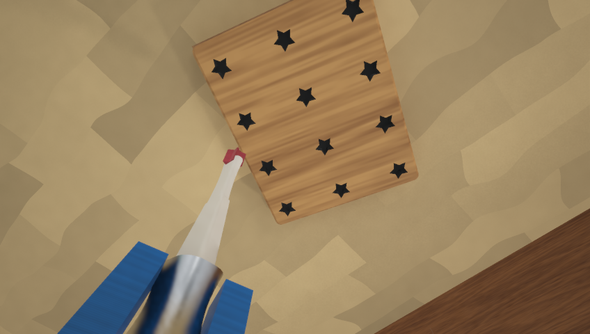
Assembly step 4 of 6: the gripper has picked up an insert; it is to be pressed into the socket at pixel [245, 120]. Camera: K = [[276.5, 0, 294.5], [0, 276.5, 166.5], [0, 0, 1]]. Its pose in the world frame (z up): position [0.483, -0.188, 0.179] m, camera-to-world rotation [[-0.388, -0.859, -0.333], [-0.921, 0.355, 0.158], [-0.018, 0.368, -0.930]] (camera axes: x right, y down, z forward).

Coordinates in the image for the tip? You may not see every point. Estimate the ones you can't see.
x=236, y=153
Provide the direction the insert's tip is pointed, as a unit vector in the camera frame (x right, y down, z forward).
[0.10, -0.68, 0.73]
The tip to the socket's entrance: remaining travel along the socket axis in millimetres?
23.0 mm
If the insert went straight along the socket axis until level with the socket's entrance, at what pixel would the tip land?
x=245, y=140
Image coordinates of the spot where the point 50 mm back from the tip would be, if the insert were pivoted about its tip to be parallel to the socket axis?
x=205, y=201
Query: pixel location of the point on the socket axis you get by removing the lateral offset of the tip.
x=237, y=130
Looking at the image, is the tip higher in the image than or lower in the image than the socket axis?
lower
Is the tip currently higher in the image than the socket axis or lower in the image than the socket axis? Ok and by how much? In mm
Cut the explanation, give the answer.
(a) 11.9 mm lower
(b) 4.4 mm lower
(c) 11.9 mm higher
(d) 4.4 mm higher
a
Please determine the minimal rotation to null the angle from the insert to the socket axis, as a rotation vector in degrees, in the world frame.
[13, 18, 0]
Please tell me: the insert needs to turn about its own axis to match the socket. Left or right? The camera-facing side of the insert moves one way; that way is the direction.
right
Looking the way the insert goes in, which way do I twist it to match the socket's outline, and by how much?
Clockwise, 15°
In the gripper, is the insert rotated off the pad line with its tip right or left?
left
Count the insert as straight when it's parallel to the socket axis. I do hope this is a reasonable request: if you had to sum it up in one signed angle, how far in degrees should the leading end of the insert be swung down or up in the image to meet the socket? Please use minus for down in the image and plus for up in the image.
-21°
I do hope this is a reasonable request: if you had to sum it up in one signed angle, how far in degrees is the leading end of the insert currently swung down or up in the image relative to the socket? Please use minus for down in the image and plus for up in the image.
+21°
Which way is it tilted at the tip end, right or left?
right
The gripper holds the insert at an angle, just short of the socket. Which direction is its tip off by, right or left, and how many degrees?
Right, 5 degrees
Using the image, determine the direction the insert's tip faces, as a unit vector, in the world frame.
[0.30, -0.22, -0.93]
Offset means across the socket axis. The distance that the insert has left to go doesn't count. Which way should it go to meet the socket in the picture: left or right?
Right
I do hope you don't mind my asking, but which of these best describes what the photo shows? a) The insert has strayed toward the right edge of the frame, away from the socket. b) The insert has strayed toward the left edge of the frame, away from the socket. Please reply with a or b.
b
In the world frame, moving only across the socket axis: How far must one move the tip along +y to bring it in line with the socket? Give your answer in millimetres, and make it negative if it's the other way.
-5.7
